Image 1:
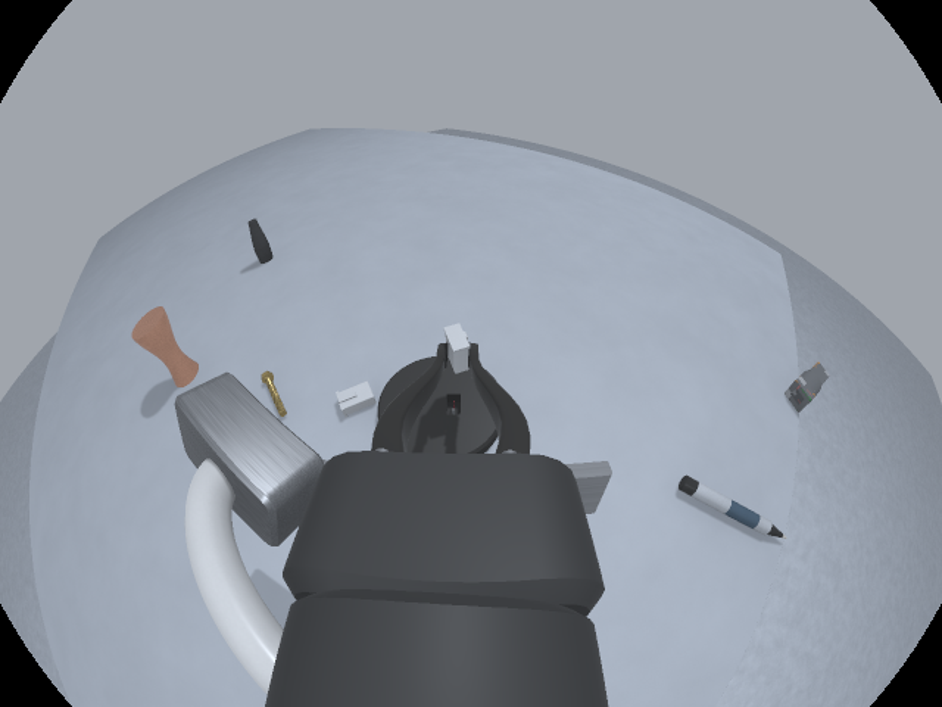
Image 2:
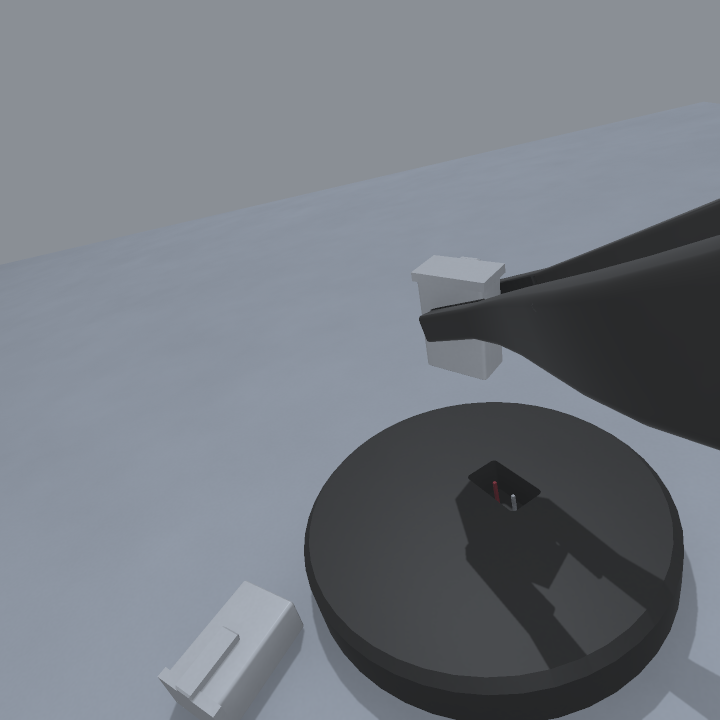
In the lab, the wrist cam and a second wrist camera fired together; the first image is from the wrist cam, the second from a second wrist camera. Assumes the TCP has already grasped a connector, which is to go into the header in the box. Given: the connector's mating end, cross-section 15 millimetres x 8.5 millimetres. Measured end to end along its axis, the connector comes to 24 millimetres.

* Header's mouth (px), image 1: (453,404)
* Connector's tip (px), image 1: (457,361)
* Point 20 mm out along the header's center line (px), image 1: (451,385)
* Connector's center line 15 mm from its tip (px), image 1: (457,346)
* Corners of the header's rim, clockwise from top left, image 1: (446,393), (460,393), (460,414), (445,414)
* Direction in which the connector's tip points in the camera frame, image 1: [0.00, 0.57, 0.82]
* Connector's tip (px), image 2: (464,363)
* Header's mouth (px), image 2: (502,484)
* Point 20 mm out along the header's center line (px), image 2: (492,414)
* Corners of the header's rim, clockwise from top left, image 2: (466,477), (494,459), (543,491), (512,512)
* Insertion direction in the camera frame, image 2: [0.24, 0.86, 0.45]
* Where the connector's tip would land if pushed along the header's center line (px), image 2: (480,454)
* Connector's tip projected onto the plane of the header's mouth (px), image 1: (459,388)
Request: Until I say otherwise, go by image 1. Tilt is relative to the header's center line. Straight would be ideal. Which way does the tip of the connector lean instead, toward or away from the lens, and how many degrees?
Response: Away from the lens, 6.8°
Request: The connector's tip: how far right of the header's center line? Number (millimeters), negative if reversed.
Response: 4
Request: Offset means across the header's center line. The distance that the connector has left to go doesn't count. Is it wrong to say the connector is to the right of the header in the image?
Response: No
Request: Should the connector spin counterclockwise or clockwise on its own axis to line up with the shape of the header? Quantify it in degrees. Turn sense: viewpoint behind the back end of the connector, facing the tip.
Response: 20.6° clockwise
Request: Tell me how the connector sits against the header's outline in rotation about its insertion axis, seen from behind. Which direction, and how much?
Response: Counterclockwise, 20.6 degrees
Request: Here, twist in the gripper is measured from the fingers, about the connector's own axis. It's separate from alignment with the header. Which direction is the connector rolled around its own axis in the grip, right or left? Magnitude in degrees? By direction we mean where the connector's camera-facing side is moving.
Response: 20.6° right
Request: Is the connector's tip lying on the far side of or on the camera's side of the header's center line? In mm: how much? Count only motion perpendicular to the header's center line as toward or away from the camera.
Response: 11 mm to the far side
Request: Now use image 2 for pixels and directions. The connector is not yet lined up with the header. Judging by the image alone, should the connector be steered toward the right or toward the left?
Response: Toward the right
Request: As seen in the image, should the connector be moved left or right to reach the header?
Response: Right
